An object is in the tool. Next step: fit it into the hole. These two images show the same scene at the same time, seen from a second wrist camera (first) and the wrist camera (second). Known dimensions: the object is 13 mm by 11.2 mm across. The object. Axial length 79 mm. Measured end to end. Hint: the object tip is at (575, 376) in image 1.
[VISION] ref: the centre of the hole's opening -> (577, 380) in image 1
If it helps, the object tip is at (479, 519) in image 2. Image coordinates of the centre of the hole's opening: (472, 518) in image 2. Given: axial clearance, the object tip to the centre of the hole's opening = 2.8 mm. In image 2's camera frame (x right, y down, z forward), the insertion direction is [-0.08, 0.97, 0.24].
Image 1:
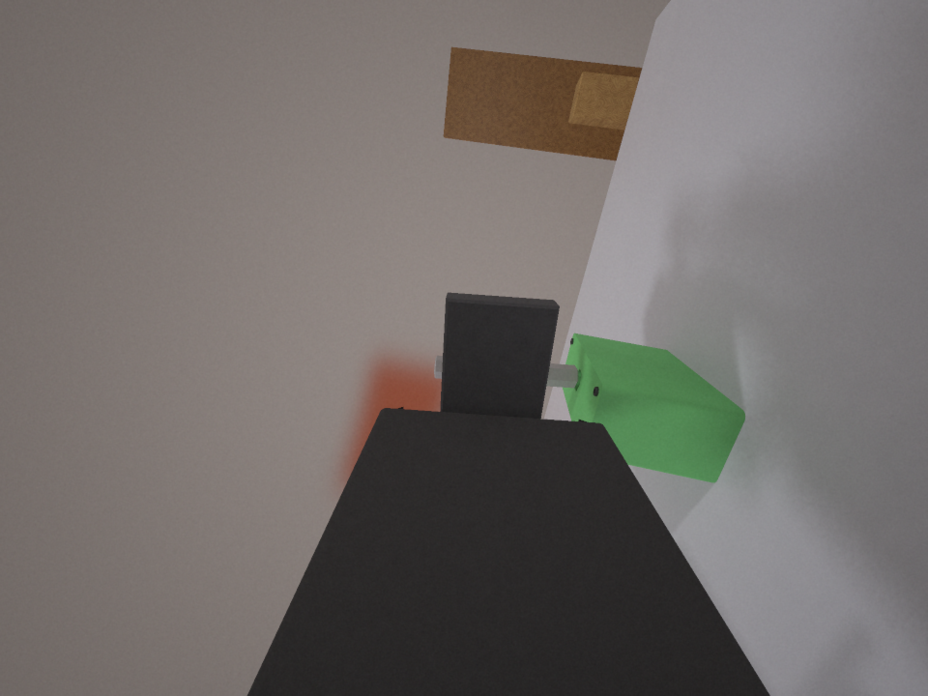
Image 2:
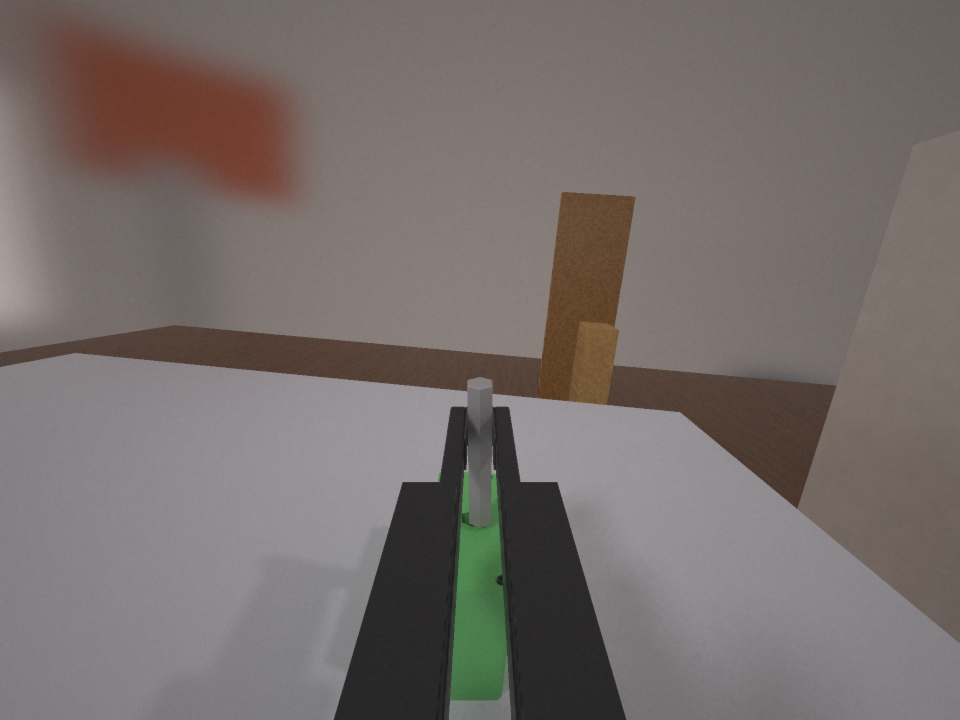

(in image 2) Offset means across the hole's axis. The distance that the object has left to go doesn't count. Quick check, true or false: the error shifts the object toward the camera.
True
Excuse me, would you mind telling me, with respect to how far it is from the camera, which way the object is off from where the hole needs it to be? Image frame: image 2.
Too near the camera
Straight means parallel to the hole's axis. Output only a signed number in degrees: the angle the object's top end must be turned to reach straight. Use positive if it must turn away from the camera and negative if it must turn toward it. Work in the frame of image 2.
7.9
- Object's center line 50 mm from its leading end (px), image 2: (479, 438)
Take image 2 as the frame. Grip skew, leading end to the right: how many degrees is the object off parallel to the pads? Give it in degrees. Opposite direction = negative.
0.0
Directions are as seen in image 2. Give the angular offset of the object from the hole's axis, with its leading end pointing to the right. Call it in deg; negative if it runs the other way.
3.9
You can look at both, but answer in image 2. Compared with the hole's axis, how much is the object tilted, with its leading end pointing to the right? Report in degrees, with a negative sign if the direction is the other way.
3.9
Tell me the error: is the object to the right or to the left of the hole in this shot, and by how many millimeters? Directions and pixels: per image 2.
To the right, 3.9 millimeters
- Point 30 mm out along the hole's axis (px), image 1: (526, 370)
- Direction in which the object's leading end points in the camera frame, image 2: [0.00, 0.93, 0.36]
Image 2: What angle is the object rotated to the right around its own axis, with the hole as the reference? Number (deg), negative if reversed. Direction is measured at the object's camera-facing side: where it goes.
-2.3
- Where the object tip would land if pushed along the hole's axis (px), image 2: (479, 524)
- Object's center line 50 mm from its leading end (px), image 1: (486, 370)
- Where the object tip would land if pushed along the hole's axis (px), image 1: (580, 377)
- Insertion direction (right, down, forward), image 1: [0.98, 0.19, -0.10]
